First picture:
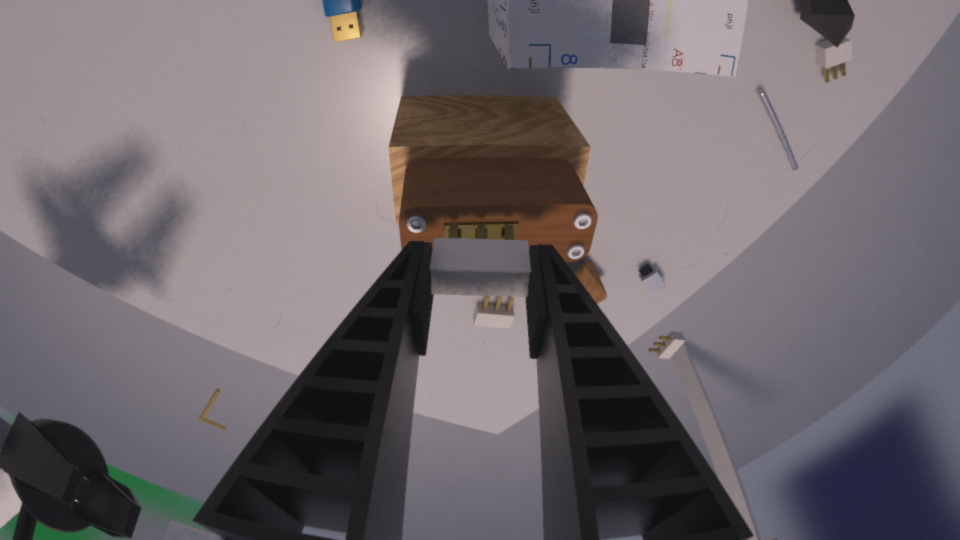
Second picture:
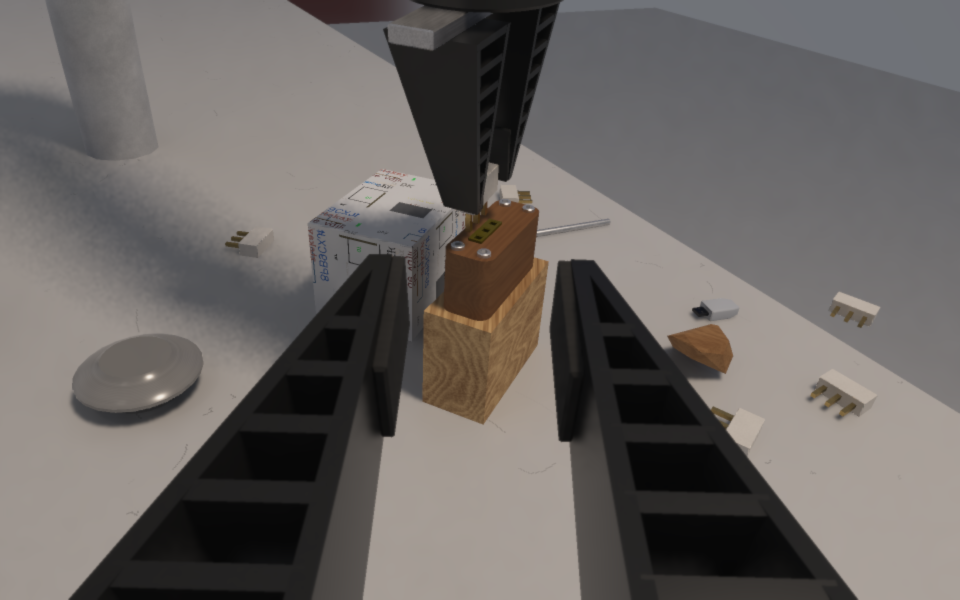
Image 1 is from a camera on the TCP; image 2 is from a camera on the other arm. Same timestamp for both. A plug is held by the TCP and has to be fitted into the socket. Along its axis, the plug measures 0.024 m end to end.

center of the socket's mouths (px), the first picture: (481, 233)
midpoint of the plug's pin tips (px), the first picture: (481, 226)
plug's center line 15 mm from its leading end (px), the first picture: (480, 260)
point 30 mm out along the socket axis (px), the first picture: (491, 305)
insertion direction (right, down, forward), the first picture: [-0.08, -0.67, 0.74]
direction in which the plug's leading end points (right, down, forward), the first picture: [0.02, -0.68, 0.74]
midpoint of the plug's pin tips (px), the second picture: (476, 222)
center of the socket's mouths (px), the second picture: (485, 229)
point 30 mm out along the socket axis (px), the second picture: (490, 167)
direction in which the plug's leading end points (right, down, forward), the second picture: [-0.02, 0.78, 0.63]
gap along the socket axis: 2.8 mm
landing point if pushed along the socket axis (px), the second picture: (476, 227)
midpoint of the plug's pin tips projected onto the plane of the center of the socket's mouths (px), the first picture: (480, 221)

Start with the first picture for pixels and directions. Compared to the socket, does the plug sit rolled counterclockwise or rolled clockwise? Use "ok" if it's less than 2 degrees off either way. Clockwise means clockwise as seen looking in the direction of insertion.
ok

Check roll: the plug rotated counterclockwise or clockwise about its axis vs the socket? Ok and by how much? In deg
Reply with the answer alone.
1 degree counterclockwise

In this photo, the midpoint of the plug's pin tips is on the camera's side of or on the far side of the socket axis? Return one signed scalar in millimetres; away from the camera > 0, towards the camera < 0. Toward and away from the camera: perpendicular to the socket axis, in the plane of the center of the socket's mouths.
-4.6

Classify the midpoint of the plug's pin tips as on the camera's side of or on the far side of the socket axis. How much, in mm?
4.6 mm to the camera's side
